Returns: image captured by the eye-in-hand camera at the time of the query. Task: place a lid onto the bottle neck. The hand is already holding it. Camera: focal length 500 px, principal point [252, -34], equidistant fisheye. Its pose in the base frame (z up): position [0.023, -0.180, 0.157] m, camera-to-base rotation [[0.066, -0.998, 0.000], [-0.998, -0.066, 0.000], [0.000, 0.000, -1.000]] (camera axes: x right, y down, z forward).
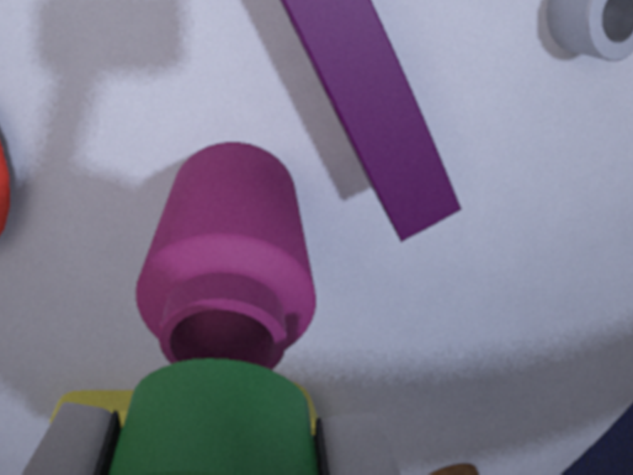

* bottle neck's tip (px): [221, 346]
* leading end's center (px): [219, 413]
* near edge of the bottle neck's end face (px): [225, 302]
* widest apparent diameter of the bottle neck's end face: 124 px
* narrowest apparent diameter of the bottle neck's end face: 81 px
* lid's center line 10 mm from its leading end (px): [216, 454]
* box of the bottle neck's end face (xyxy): [160, 302, 283, 384]
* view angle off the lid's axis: 51°
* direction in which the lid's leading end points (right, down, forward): [0.00, 0.00, 1.00]
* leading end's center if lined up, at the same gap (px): [216, 410]
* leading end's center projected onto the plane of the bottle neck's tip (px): [224, 349]
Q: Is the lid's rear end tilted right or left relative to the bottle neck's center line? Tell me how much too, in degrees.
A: 0°
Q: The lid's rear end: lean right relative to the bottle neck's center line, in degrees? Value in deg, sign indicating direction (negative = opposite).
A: 0
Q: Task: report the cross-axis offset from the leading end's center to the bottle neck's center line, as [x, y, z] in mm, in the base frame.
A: [0.7, 0.5, 0.0]
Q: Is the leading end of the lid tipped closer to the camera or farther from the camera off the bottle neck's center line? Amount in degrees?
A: 0°
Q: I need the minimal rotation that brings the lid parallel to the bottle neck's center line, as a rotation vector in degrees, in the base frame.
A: [0, 0, 0]
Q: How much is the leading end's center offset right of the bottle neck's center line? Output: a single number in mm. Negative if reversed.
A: 0.5
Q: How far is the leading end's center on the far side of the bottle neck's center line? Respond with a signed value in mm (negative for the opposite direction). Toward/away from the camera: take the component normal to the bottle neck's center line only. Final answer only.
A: 0.7
